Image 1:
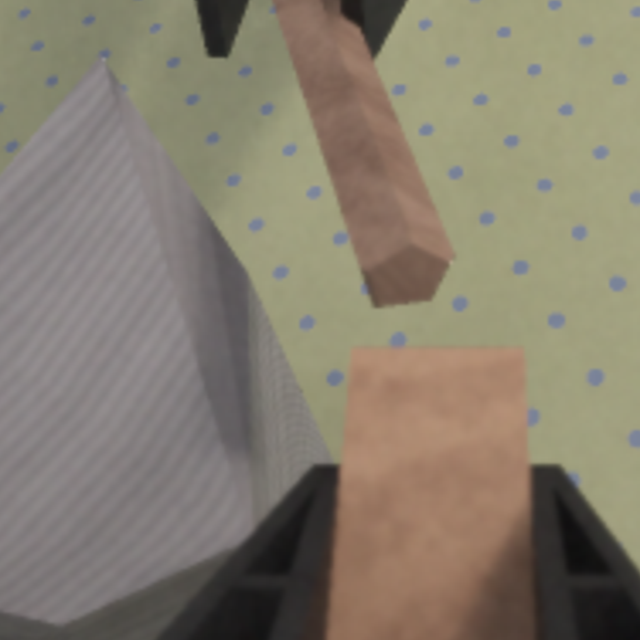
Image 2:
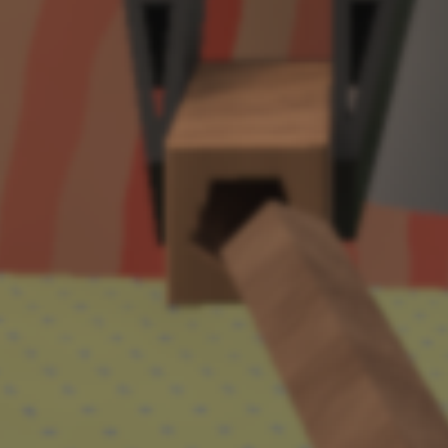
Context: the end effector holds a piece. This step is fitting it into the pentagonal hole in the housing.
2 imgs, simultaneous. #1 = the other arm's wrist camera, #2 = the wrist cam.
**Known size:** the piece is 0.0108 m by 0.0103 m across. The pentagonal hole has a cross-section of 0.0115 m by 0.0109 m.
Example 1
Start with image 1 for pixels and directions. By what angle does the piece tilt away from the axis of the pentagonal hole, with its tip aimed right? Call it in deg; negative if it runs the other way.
16

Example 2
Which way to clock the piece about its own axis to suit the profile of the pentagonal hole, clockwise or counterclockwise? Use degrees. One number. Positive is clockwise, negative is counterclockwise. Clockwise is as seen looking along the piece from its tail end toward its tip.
-28

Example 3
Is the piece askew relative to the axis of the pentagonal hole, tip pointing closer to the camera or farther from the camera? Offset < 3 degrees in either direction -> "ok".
Closer

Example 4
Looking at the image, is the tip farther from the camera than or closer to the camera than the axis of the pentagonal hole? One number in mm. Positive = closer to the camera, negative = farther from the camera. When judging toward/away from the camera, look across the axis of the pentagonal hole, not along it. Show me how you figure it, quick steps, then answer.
Image 1: tip at (407, 277), pentagonal hole at (439, 394)
Image 2: tip at (275, 248), pentagonal hole at (246, 225)
Let g be the gap along the axis, d the offset away from image 1's camera, and s the offset to the right in image 1
s ≈ -3.7 mm
In image 1 it looks 12.1 mm out along the axis: 0.85 g - 0.53 d - 0.01 s = 12.1
In image 2 it looks 1.7 mm out along the axis: 0.31 g + 0.92 d + 0.23 s = 1.7
Solving: g = 13.2 mm, d = -1.7 mm
=> 1.7
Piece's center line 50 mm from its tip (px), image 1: (319, 36)
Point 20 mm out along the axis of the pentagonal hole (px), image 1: (442, 237)
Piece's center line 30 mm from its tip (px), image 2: (364, 416)
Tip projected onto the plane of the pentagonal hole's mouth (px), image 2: (281, 207)
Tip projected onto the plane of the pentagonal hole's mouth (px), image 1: (402, 384)
